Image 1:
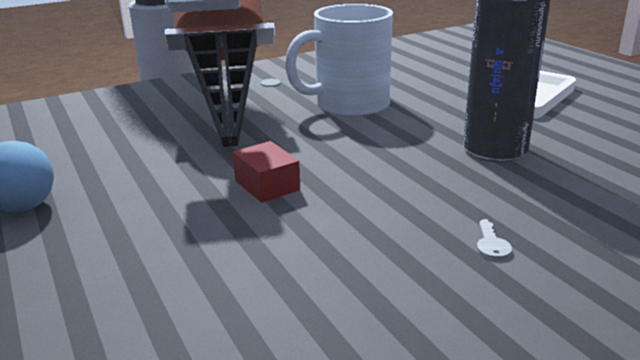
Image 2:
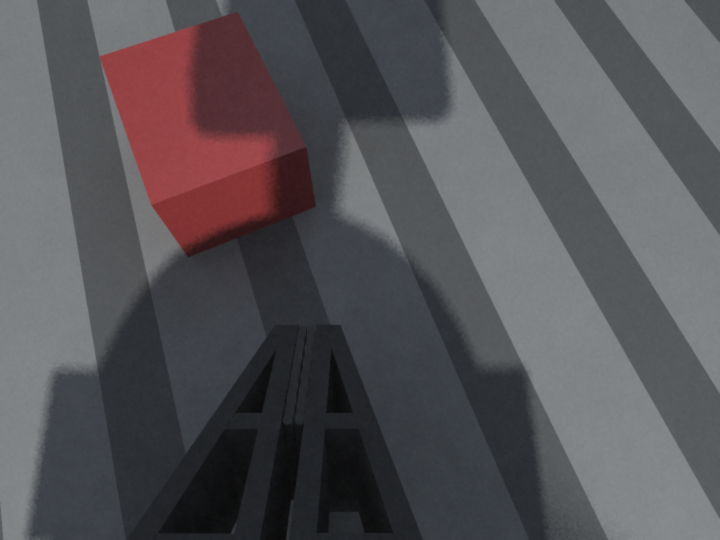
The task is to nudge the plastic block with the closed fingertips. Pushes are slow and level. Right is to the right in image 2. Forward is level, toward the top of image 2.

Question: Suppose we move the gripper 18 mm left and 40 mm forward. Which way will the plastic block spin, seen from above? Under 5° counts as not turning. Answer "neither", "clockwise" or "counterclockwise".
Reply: neither

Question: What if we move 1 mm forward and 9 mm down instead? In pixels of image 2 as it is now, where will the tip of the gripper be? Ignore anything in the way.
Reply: [313, 367]

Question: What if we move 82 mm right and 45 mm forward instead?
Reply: [677, 165]
